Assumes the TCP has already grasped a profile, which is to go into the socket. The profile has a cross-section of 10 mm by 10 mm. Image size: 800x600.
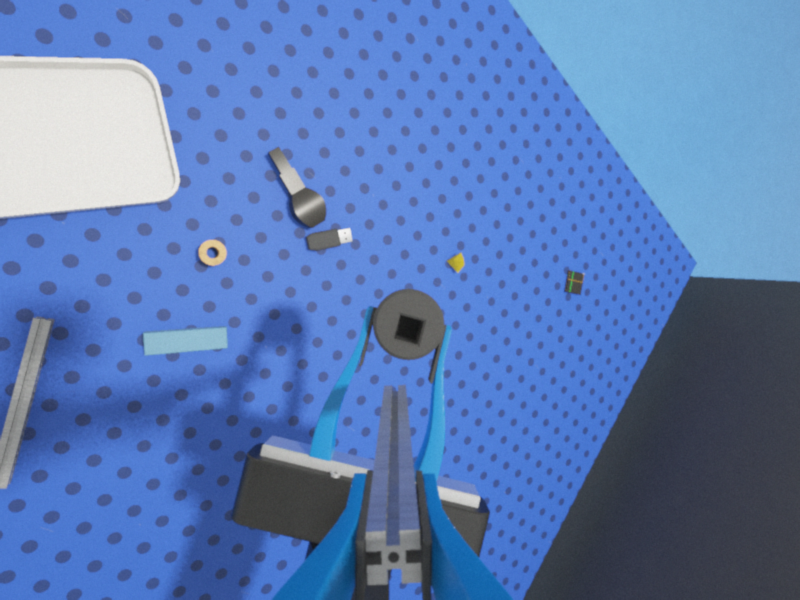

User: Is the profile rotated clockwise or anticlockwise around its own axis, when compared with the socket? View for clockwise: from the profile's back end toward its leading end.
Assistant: anticlockwise
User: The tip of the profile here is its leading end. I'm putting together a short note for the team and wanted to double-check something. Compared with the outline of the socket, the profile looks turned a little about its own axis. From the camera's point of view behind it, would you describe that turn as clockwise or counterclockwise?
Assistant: Counterclockwise
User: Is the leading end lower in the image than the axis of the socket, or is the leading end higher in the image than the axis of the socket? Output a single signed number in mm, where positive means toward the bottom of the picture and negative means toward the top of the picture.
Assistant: +29
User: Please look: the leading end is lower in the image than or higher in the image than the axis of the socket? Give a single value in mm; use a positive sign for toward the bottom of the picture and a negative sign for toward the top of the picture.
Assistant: +29
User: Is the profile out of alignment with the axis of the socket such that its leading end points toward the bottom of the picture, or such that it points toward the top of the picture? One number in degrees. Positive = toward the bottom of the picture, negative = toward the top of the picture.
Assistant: 0
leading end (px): [395, 395]
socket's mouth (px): [409, 329]
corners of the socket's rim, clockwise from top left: [400, 314], [424, 321], [417, 345], [393, 338]
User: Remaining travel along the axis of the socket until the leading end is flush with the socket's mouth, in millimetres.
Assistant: Hard to tell from nearly end-on: about 4 to 25 mm. A look from the side would help.
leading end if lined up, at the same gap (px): [409, 332]
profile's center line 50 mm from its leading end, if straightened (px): [395, 431]
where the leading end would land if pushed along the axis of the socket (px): [395, 390]
